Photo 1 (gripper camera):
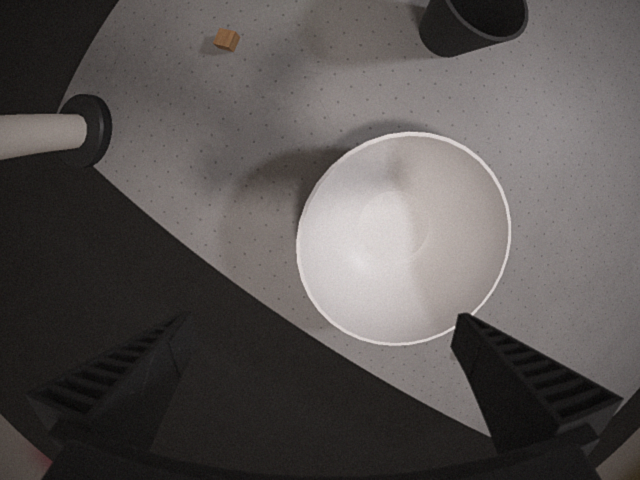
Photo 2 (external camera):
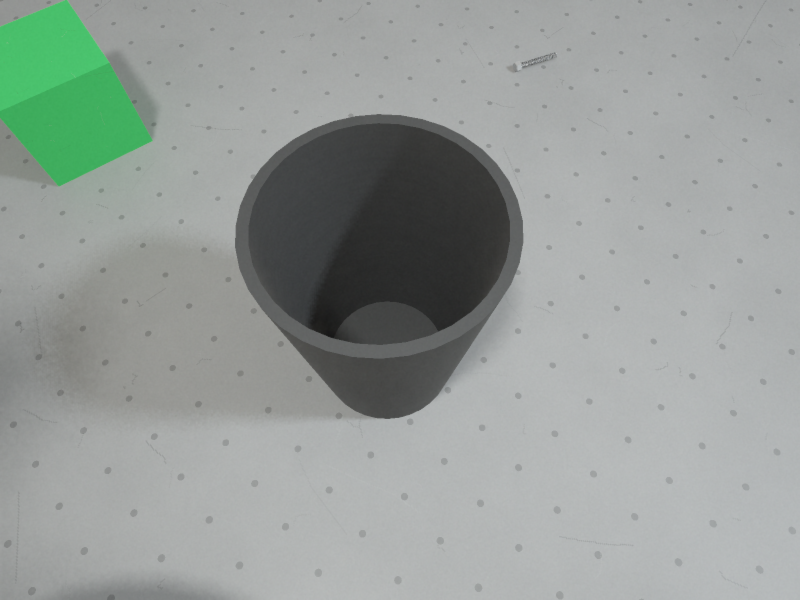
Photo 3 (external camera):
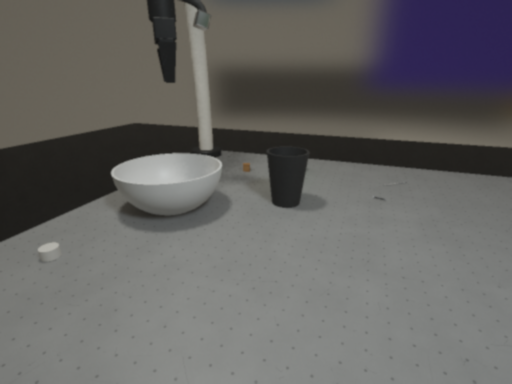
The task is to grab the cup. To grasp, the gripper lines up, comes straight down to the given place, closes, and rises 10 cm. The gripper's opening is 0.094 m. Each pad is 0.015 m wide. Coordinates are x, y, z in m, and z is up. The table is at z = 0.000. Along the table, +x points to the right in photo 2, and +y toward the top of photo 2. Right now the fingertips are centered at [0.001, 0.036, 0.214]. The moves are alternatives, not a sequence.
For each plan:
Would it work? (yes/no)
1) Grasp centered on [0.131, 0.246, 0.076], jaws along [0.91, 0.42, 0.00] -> no
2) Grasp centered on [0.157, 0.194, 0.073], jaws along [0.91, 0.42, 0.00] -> yes
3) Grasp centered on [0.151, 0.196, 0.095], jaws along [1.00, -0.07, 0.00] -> yes
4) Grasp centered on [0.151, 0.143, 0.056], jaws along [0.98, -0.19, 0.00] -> no
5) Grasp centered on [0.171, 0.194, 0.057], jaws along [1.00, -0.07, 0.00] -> no
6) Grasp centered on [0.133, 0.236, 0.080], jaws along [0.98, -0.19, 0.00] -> no
